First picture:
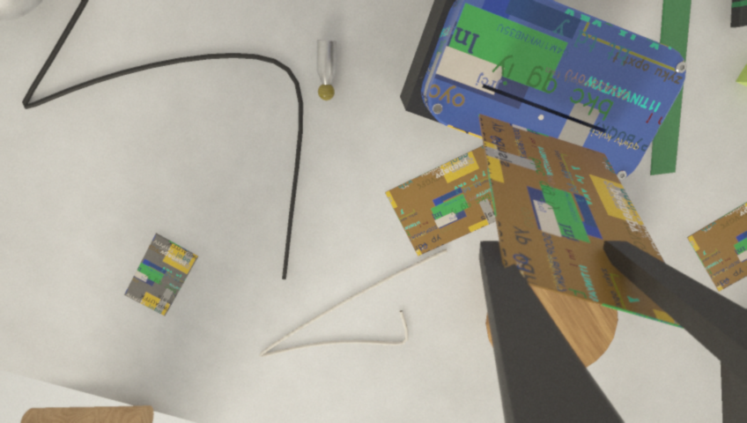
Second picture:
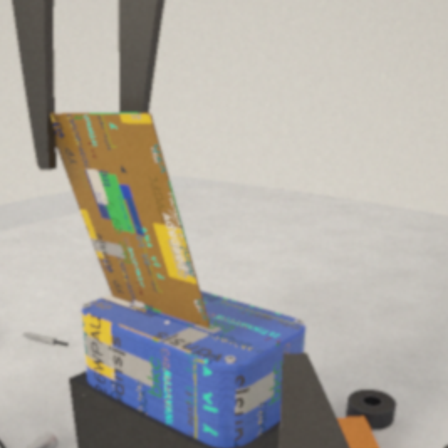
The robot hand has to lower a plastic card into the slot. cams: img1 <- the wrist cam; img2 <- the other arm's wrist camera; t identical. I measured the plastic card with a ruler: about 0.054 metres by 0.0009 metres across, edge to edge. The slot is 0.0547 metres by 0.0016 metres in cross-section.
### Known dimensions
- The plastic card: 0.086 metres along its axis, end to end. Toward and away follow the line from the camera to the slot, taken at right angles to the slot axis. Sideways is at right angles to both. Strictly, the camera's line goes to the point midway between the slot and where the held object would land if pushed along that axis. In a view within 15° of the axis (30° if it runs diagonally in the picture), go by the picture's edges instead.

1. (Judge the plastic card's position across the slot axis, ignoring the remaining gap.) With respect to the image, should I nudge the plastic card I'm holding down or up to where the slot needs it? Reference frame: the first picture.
up
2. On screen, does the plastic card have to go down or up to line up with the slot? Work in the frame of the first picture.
Up
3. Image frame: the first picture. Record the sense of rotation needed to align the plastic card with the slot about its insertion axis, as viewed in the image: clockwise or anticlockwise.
clockwise
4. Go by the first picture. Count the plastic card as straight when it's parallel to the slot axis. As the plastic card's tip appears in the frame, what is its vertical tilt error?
Tip tilted up
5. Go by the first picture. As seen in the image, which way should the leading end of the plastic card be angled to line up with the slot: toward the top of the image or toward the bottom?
bottom
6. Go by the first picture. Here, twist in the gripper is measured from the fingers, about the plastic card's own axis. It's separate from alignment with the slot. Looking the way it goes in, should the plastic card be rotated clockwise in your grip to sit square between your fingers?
No
